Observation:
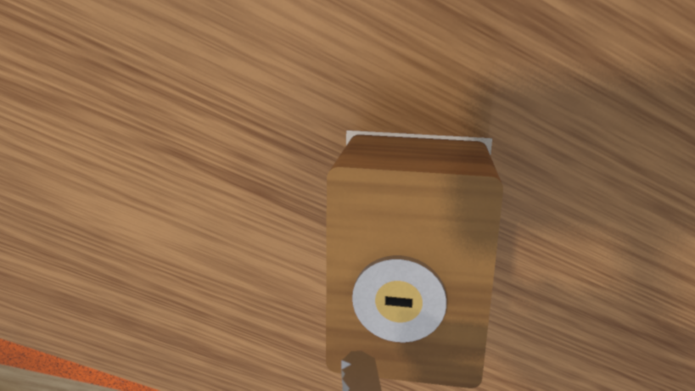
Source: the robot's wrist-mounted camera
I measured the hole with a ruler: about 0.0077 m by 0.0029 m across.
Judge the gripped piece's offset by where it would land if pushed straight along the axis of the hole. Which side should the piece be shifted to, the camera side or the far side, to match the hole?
The far side, 7 mm.
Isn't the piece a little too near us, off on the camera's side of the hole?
Yes
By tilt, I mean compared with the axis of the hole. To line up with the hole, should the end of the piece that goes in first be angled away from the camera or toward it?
toward
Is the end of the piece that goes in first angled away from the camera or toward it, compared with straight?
away
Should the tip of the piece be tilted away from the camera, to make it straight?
No
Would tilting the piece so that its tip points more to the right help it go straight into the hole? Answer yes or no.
yes
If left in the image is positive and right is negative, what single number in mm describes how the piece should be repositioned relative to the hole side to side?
-8 mm
